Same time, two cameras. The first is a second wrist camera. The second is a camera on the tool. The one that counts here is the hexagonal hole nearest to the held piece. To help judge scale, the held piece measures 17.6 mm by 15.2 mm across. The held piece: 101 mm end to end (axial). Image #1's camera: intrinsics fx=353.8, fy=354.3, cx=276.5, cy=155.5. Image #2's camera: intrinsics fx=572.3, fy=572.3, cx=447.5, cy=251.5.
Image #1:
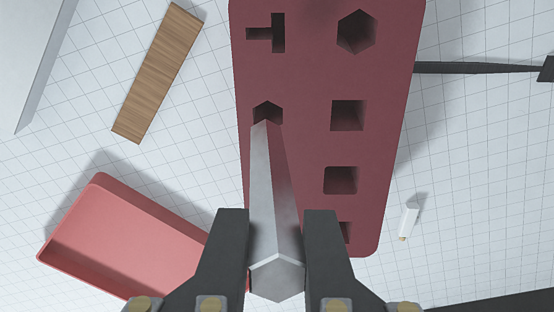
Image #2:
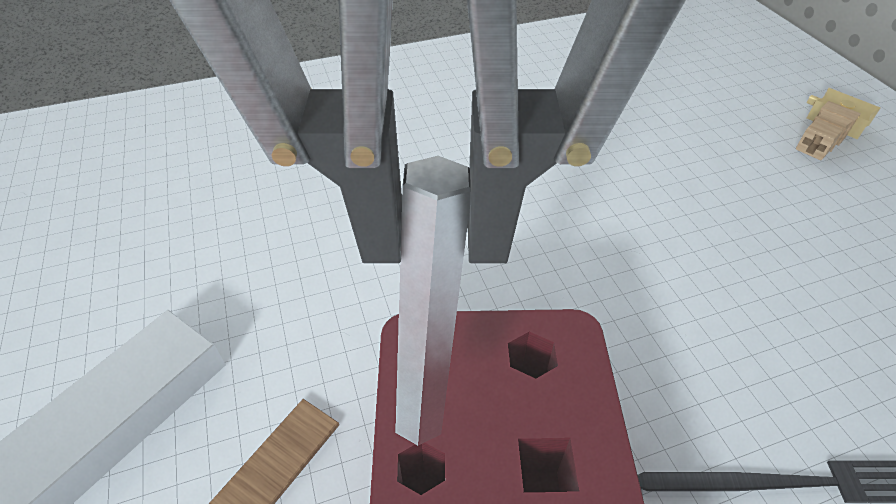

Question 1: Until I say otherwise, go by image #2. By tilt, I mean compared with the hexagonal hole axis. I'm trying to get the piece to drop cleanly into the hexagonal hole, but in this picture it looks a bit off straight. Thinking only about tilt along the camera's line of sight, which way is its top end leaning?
Away from the camera
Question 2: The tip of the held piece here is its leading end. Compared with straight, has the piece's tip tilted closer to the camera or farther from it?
Closer to the camera.
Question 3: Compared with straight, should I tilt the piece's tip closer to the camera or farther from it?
Farther from the camera.
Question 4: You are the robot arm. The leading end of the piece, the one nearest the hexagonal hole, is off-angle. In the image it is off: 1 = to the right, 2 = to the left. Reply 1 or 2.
2
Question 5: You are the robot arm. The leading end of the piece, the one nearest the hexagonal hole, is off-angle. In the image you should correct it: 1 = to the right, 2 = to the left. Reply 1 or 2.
1
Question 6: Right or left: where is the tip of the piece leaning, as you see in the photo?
left
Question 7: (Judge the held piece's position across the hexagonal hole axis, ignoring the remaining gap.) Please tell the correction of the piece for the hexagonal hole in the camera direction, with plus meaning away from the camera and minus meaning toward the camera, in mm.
-3.9 mm
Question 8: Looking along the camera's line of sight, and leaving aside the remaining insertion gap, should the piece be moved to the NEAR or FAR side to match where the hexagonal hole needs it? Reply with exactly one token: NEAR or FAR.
NEAR
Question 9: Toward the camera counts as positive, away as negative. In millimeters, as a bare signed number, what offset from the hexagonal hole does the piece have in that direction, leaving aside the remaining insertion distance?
-3.9
